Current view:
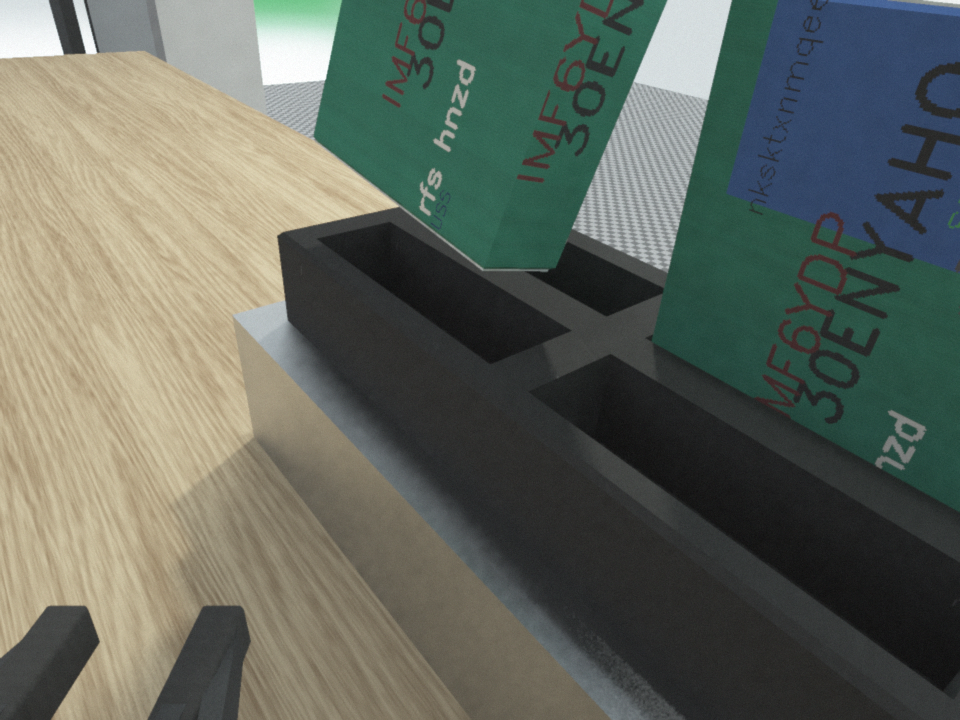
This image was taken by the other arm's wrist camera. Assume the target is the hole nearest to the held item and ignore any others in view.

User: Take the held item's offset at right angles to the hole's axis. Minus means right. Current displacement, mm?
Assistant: 2 mm
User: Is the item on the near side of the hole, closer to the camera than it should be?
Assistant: No
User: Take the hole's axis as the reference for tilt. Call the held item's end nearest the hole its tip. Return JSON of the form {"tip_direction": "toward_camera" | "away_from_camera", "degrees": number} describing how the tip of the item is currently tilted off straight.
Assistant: {"tip_direction": "toward_camera", "degrees": 3.9}
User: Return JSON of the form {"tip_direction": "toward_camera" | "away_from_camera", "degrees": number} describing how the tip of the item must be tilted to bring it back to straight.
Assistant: {"tip_direction": "away_from_camera", "degrees": 3.9}
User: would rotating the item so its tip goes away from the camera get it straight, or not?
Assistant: yes
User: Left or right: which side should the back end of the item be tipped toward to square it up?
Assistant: Left
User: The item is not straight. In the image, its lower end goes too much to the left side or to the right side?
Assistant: left
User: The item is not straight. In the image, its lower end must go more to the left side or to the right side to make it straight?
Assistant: right
